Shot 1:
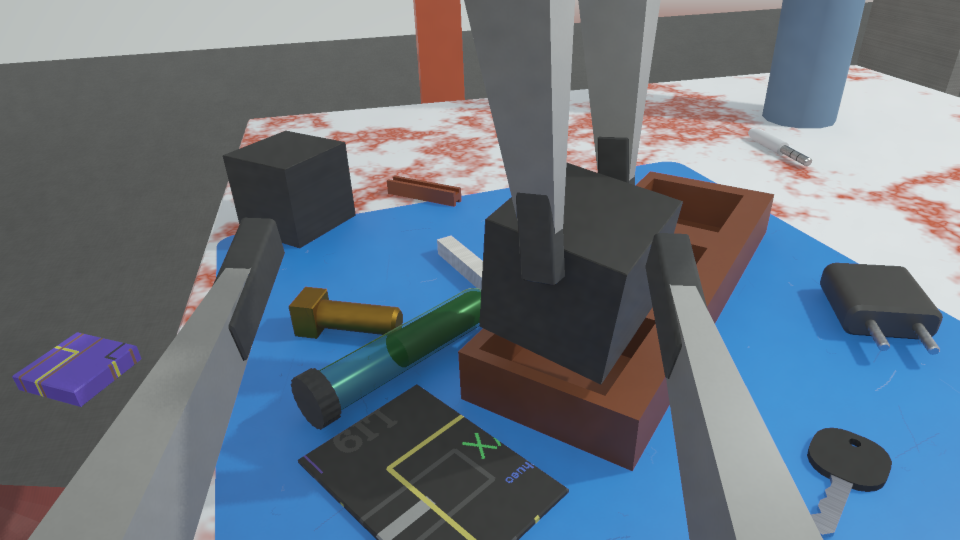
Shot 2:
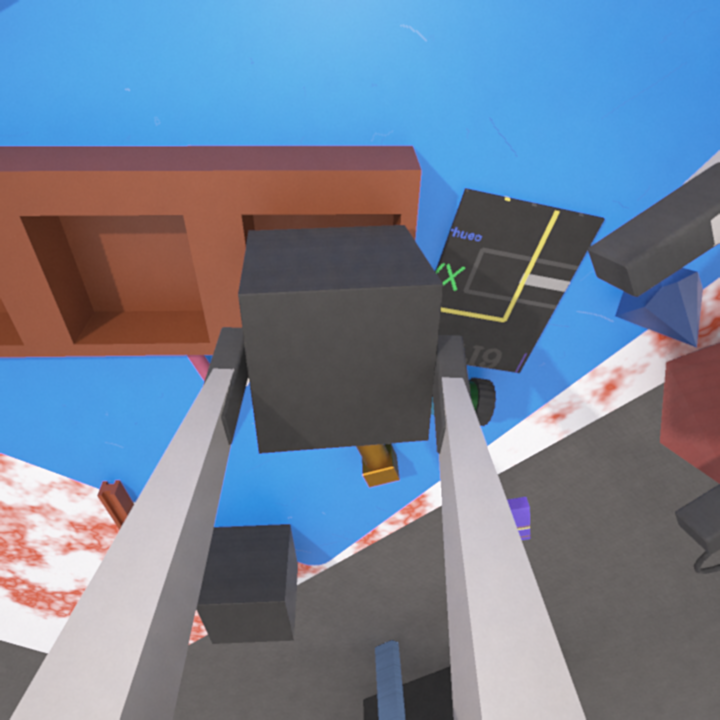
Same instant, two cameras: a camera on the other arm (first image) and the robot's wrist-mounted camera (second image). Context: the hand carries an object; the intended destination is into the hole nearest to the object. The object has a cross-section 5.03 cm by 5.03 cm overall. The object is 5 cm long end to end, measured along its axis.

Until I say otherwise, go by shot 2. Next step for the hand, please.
Tilt the object's rear end 5° left and 8° to the far side, pivoting on its leading end. Shift the object 2.2 mm left. Then slide it straight in.
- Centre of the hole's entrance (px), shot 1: (570, 334)
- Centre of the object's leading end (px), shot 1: (568, 316)
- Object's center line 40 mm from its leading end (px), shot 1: (583, 232)
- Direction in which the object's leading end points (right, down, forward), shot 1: [-0.04, 0.78, 0.63]
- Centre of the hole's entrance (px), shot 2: (324, 283)
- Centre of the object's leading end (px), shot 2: (329, 298)
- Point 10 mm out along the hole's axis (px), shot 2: (323, 298)
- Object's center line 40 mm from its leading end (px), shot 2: (340, 357)
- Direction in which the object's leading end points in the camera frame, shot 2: [-0.12, -0.53, 0.84]
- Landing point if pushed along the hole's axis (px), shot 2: (330, 283)
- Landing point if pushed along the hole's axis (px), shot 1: (567, 337)

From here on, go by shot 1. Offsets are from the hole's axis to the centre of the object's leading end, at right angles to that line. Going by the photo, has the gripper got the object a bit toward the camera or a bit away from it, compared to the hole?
A bit toward the camera, 2.0 mm.

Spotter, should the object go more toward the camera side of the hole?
No

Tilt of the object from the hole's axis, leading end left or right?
Left
